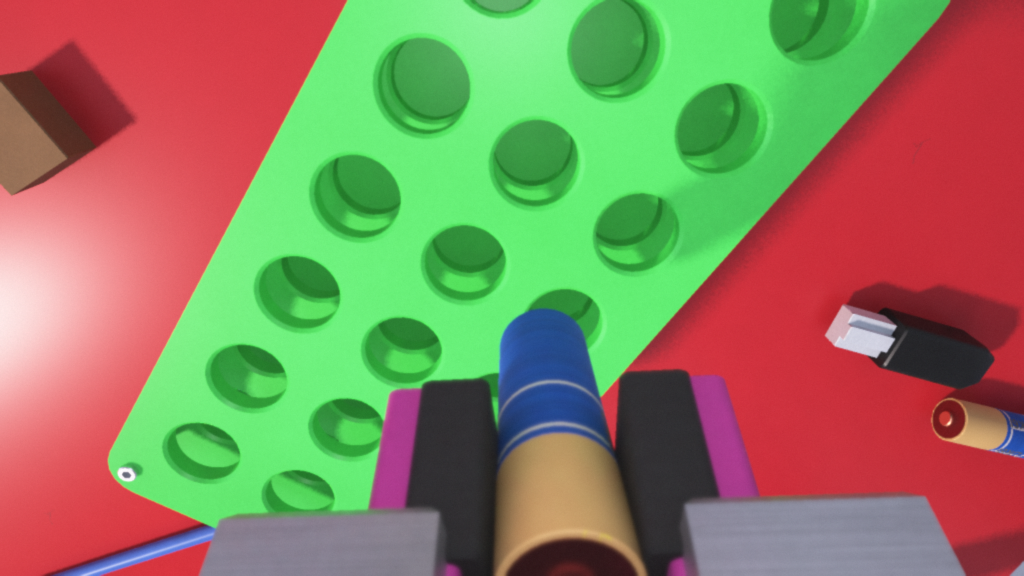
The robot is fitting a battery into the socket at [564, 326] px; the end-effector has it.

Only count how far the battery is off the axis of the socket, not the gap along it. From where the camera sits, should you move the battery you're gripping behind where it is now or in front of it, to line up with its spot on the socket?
Behind

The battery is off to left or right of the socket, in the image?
Left

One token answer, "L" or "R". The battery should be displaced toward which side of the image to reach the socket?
R

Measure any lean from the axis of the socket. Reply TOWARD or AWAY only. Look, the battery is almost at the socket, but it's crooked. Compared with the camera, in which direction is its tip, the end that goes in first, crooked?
AWAY
